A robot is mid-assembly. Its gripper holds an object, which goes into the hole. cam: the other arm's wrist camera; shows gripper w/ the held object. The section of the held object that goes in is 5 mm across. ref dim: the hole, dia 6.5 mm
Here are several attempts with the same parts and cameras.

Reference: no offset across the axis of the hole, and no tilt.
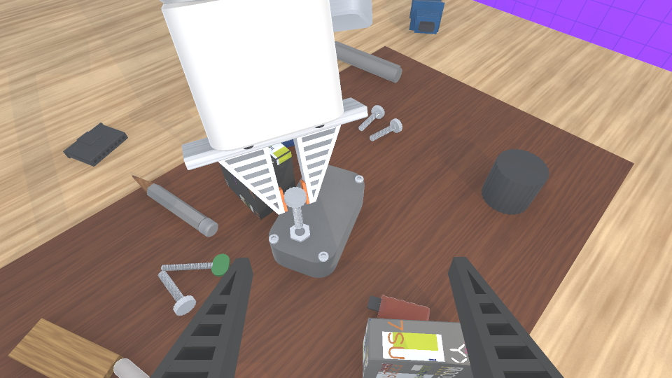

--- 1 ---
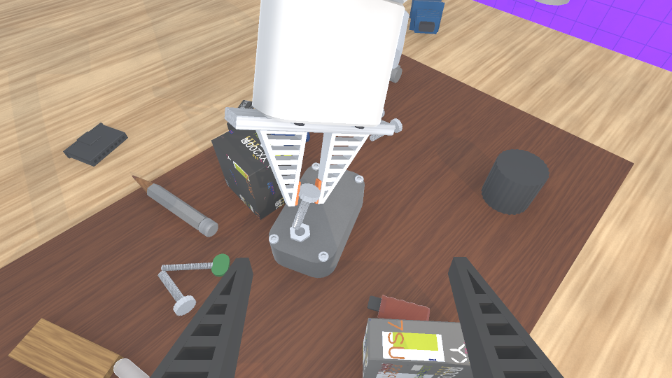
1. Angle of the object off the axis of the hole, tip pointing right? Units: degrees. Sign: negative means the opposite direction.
-21.0
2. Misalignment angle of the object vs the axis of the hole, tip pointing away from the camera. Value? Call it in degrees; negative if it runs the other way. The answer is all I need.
-7.6
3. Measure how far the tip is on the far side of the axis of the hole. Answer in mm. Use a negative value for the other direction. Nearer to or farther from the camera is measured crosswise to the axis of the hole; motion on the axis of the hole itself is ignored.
-1.6
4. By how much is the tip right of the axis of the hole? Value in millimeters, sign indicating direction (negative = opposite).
-2.0
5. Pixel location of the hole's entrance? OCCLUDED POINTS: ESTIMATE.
x=299, y=231
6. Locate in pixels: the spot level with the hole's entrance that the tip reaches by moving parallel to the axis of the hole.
x=297, y=234

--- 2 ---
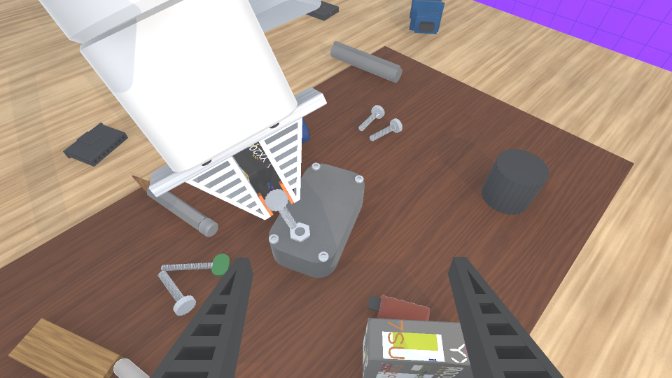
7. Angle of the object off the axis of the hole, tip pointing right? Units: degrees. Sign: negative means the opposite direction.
+13.5
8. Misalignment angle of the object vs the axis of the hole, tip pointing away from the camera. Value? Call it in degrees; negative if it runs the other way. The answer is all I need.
+0.4
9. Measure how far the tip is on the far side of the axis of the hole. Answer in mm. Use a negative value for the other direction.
-0.5
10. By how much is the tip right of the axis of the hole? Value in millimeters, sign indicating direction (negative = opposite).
-3.5
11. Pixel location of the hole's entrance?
x=299, y=231
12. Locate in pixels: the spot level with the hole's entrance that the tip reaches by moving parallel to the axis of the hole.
x=294, y=233

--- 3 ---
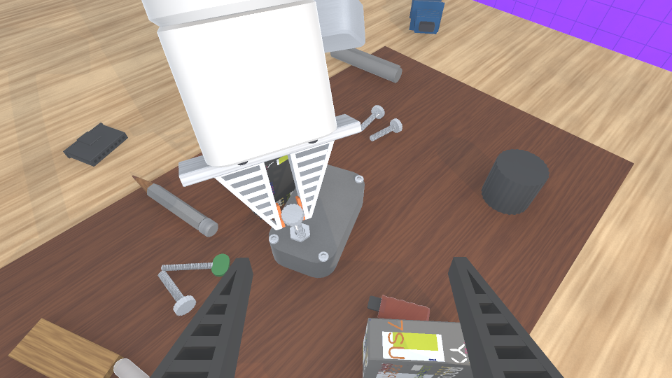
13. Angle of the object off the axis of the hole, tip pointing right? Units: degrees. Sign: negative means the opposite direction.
+7.2
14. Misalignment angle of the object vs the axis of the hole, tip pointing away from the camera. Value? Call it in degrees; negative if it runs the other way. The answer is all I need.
+7.4
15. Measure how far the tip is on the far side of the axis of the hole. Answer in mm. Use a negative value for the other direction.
-3.3
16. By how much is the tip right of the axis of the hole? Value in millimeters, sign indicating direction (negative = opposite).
+0.9
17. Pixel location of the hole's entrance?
x=299, y=231
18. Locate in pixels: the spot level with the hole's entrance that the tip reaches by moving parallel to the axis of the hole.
x=301, y=235

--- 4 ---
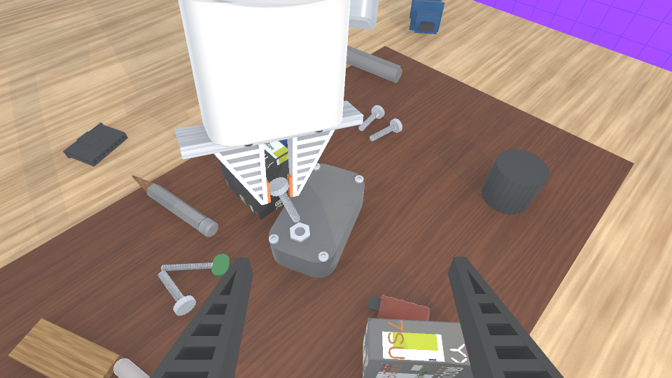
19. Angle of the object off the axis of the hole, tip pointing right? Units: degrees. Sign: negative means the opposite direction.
+16.0
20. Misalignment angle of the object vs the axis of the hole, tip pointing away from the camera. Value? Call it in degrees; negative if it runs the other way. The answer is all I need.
-13.1
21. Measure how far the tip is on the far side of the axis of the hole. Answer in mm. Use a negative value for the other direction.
+4.7
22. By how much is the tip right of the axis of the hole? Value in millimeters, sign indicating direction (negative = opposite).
-0.9
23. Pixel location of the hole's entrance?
x=299, y=231
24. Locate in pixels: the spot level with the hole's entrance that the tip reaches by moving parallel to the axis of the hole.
x=297, y=225

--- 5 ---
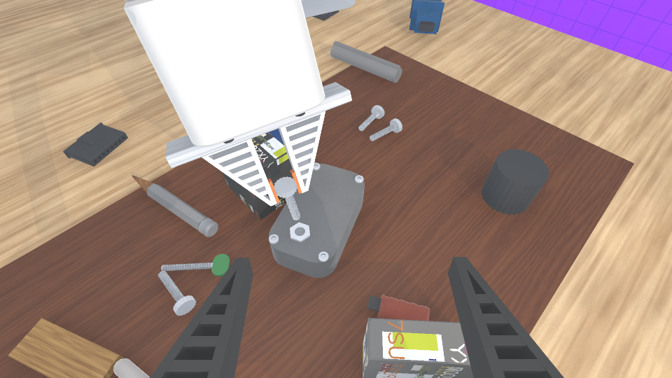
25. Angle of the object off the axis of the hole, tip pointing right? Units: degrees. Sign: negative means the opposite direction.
+7.4
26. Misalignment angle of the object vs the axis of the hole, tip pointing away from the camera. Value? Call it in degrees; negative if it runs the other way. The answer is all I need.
-2.5
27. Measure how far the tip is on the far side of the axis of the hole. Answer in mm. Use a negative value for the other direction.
+3.3
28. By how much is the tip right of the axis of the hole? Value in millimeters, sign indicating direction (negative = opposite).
-0.8
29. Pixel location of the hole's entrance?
x=299, y=231
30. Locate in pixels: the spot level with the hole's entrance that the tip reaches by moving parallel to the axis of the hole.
x=297, y=227
